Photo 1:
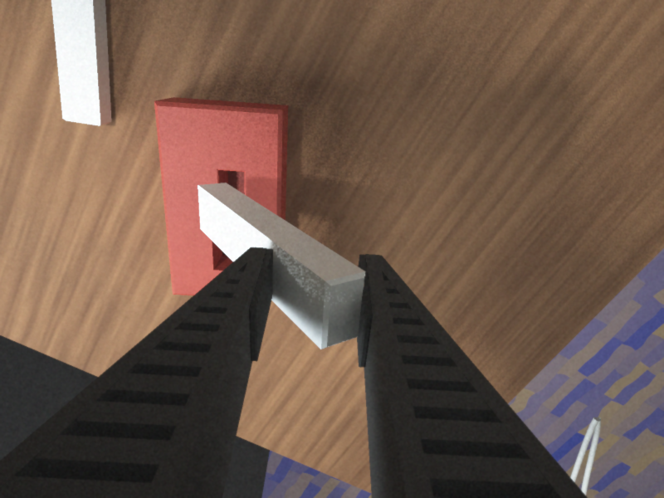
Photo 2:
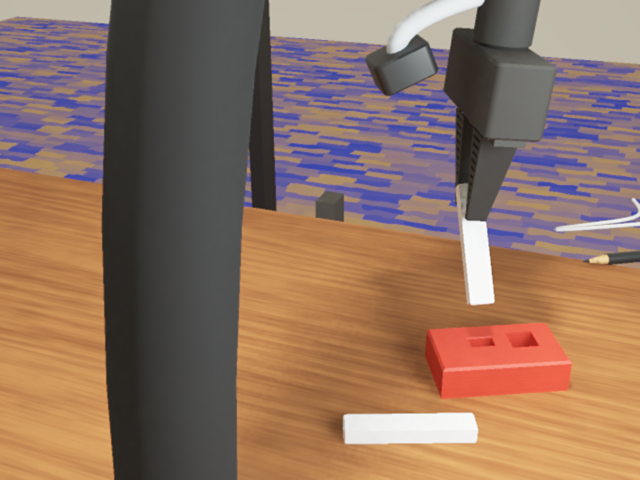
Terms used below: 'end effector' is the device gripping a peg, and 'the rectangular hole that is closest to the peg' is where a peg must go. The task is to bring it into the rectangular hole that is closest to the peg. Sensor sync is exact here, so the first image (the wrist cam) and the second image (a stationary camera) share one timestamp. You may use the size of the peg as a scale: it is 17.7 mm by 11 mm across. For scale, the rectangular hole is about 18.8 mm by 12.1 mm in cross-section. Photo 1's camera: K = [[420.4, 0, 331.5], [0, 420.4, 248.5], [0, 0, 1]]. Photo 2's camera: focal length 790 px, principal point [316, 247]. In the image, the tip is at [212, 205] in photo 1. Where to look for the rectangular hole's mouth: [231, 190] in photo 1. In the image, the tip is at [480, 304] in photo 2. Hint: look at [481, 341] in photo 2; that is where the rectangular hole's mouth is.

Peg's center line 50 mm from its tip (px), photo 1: [266, 249]
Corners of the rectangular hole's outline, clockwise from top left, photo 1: [217, 170], [244, 171], [244, 210], [219, 208]
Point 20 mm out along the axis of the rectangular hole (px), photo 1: [221, 203]
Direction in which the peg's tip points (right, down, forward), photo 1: [-0.55, -0.35, 0.76]
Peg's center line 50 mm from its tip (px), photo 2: [473, 238]
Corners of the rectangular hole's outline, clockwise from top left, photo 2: [467, 338], [491, 336], [495, 345], [471, 346]
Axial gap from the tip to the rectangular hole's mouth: 34.1 mm
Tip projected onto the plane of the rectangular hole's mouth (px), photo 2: [476, 342]
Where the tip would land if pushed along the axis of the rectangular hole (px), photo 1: [231, 183]
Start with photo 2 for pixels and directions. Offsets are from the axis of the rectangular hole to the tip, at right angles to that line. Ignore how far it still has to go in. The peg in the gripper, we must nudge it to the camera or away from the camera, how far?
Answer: Away from the camera, 1.0 mm.
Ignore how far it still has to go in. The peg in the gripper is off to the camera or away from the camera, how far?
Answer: To the camera, 1.0 mm.
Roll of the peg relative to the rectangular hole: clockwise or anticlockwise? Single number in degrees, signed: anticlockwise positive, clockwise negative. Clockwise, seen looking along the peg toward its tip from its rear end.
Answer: 0
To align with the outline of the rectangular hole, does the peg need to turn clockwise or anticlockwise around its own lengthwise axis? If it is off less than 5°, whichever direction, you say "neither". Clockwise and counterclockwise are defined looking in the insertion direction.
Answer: neither
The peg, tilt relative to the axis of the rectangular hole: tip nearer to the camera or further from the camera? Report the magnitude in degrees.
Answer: Nearer, 32°
